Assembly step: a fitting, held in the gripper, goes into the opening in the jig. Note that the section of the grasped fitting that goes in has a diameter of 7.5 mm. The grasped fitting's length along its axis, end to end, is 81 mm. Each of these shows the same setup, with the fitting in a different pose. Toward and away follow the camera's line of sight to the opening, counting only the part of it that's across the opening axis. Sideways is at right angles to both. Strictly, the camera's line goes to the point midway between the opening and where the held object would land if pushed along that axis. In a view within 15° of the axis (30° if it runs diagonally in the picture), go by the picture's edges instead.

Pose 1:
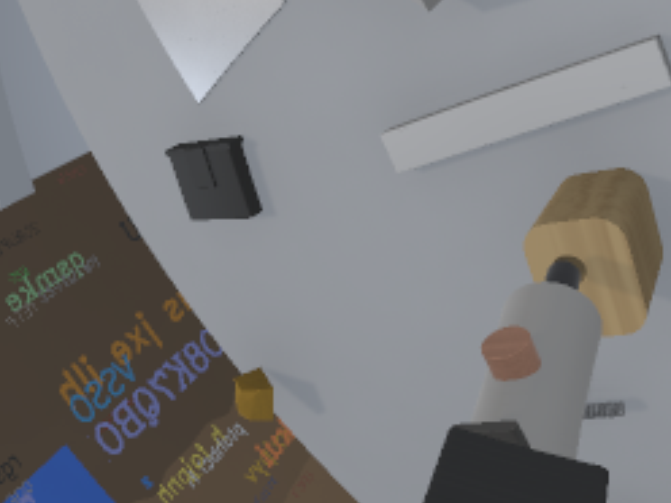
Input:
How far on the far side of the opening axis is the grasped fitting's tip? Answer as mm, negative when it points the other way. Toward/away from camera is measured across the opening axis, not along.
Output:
-2.5

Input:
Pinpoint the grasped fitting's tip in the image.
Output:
(564, 274)

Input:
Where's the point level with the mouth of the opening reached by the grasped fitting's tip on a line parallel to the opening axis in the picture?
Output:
(570, 261)

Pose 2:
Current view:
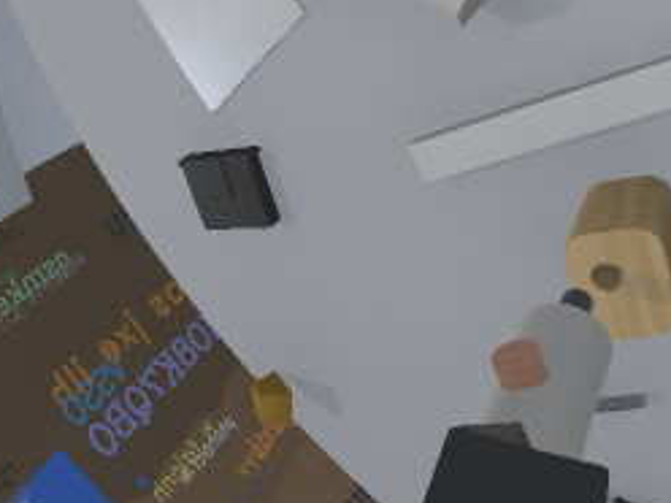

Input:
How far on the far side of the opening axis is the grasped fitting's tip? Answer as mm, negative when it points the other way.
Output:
-0.1

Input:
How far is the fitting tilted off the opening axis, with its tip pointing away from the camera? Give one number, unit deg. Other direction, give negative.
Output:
5

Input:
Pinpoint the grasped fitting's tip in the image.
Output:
(577, 302)

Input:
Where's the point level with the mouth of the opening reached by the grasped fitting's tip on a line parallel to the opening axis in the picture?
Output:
(587, 271)

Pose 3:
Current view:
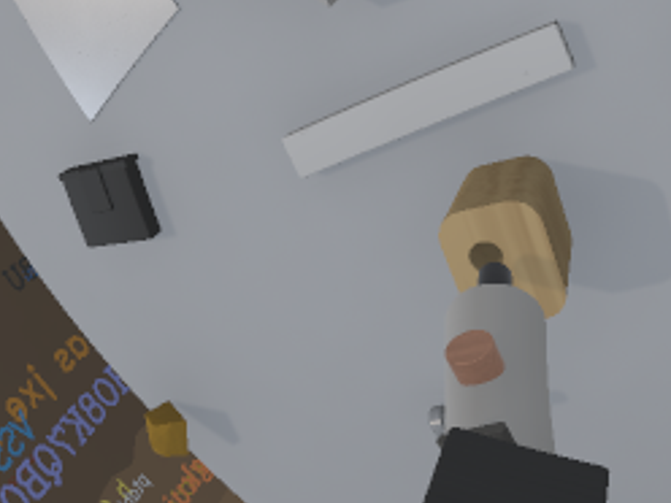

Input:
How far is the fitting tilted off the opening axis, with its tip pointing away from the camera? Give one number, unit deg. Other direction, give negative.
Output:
-2

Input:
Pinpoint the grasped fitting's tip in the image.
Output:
(495, 275)

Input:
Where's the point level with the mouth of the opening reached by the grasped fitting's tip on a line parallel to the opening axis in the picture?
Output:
(499, 261)

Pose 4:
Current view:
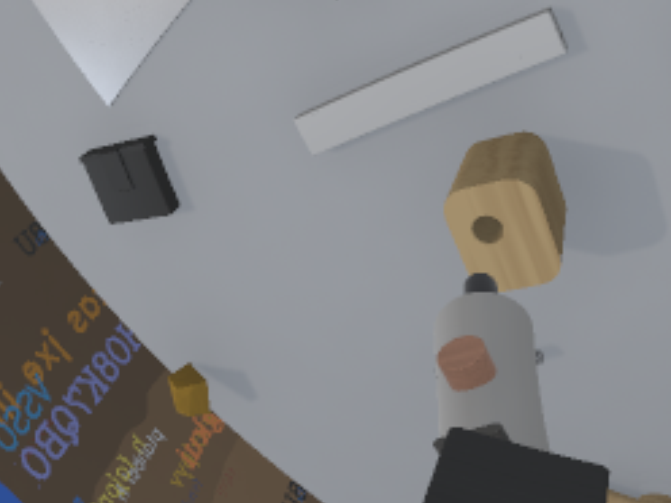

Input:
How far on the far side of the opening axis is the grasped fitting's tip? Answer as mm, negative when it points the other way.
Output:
0.4

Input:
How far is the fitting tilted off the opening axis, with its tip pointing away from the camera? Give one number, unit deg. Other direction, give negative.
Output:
5

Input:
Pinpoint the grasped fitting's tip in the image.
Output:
(480, 286)

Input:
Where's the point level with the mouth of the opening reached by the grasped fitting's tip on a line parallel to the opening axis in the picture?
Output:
(494, 233)

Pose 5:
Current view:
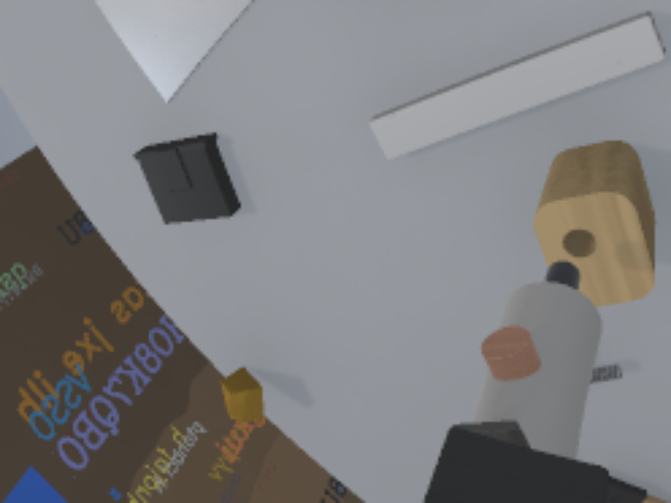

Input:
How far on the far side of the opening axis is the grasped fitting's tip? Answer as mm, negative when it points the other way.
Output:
-0.2

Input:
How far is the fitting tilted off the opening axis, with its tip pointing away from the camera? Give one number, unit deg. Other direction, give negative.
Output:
0

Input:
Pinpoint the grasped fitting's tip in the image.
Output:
(564, 274)

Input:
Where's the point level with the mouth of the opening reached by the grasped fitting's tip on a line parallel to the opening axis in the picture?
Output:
(570, 241)

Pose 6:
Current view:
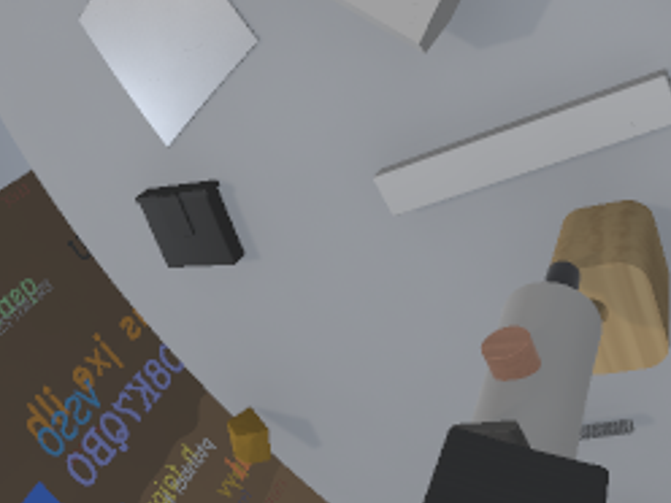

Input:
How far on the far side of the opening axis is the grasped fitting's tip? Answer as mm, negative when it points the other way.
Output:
-10.0

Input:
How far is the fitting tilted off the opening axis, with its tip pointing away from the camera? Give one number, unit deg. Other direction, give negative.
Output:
0

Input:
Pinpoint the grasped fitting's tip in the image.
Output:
(564, 274)

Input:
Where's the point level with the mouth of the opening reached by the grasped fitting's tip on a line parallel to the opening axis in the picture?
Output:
(564, 271)
